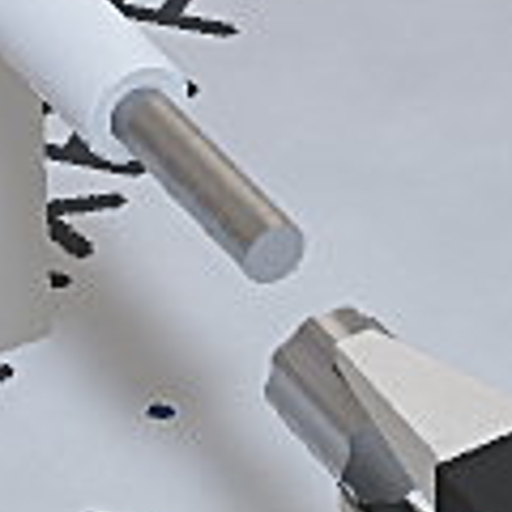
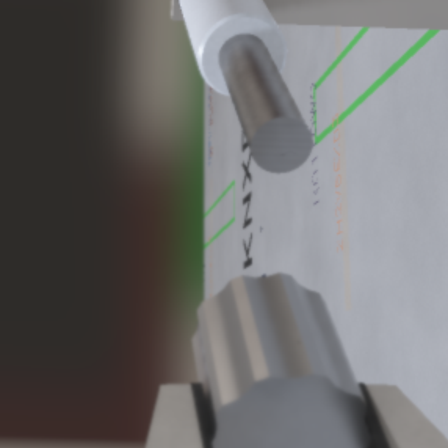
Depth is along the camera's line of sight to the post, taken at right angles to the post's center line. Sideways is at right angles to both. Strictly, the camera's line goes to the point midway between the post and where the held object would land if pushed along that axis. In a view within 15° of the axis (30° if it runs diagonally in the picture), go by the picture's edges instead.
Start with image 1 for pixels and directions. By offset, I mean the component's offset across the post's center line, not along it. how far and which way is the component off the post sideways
5 mm left

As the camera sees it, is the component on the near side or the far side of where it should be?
the near side

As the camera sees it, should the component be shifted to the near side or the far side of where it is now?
the far side
